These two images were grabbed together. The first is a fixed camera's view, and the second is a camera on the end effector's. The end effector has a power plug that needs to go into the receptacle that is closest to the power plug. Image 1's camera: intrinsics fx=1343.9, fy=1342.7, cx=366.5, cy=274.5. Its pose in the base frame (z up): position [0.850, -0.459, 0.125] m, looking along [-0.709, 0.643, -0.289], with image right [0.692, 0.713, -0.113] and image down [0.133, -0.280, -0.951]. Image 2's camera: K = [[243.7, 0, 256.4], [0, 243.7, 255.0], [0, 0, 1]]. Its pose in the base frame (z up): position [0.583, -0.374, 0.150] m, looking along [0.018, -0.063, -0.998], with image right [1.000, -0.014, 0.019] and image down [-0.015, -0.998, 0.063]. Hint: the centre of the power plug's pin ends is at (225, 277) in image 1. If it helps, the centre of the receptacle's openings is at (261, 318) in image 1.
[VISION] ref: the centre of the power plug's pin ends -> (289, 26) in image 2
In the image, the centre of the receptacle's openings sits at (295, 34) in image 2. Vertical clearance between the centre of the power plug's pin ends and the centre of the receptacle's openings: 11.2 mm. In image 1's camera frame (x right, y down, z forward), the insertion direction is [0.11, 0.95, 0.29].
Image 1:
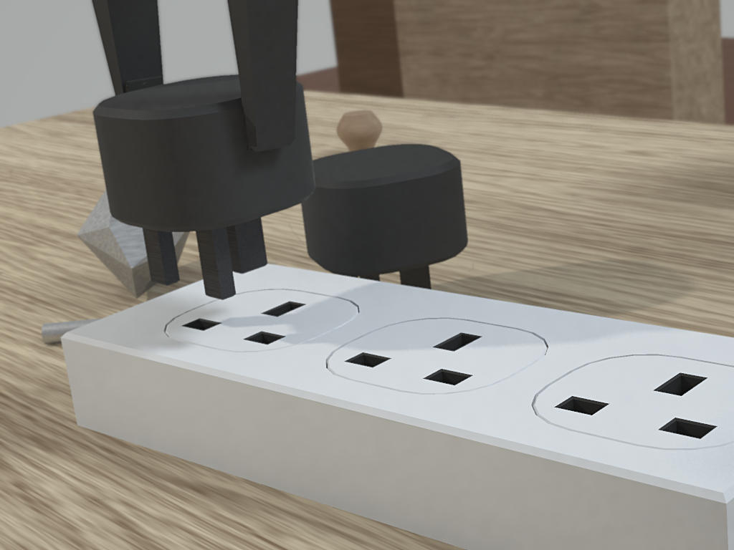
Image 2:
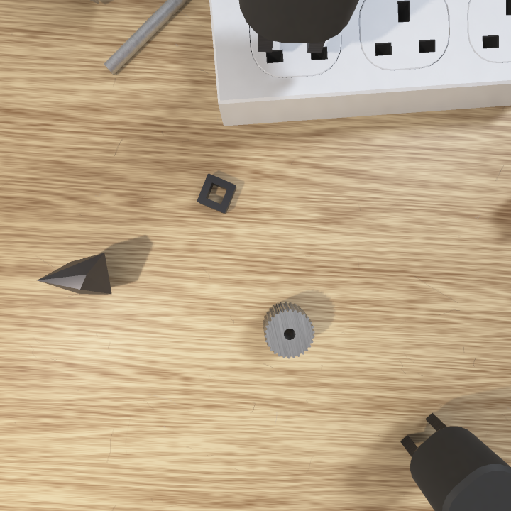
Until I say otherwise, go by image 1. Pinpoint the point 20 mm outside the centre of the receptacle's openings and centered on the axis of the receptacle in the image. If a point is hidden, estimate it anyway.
(249, 238)

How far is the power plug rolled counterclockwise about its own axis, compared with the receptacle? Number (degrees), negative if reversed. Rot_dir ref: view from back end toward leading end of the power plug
-5

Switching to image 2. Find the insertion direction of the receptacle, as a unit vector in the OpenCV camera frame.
[-0.02, -0.06, 1.00]

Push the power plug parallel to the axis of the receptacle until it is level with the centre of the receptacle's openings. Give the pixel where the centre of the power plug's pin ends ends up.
(286, 46)

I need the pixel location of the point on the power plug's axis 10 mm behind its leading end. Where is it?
(293, 4)

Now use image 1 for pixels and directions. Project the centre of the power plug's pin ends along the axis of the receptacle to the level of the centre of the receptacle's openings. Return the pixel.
(231, 322)

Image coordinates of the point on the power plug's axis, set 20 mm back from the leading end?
(212, 196)

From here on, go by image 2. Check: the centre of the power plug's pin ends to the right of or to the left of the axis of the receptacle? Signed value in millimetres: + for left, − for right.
+3.5
